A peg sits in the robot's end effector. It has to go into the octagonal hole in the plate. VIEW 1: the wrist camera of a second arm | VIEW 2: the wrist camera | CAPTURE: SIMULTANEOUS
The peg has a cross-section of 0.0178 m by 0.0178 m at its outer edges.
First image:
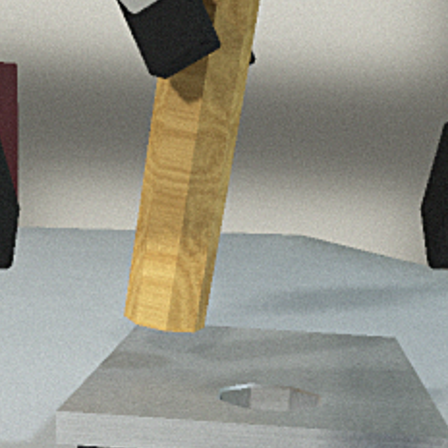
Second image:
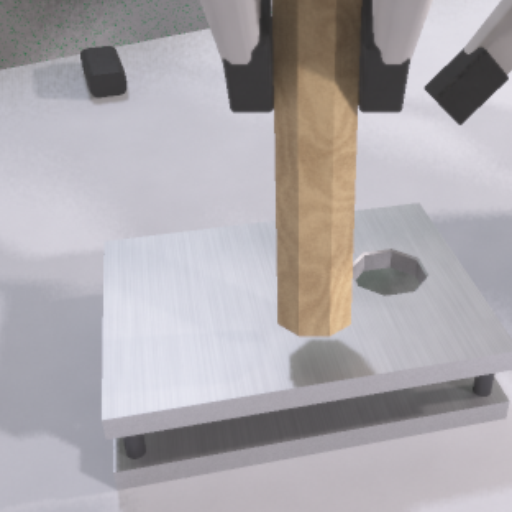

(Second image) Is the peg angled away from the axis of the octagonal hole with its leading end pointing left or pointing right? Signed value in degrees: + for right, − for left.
0
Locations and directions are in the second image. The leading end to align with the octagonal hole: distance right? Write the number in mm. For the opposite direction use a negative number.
19.4
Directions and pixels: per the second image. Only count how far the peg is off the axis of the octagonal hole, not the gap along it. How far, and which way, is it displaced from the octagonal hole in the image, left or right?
19.4 mm left
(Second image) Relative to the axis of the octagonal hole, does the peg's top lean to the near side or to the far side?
Far side
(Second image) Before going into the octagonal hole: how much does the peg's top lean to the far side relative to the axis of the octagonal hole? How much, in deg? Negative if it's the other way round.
7
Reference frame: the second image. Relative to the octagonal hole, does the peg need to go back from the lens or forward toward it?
Back from the lens, 33.3 mm.
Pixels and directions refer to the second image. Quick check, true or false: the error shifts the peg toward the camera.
True
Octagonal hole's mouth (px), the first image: [269, 396]
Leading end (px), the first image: [164, 321]
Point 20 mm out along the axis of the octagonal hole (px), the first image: [276, 301]
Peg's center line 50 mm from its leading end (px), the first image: [198, 102]
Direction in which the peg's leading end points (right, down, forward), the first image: [-0.17, 0.93, 0.31]
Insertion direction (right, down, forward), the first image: [-0.05, 0.96, 0.27]
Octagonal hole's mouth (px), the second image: [388, 271]
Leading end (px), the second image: [314, 316]
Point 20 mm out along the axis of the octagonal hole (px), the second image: [392, 212]
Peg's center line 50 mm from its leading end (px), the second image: [315, 120]
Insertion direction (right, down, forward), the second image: [0.00, 0.84, 0.55]
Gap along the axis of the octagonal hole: 9.5 mm
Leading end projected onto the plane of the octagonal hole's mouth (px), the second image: [314, 345]
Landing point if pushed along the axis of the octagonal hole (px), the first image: [162, 360]
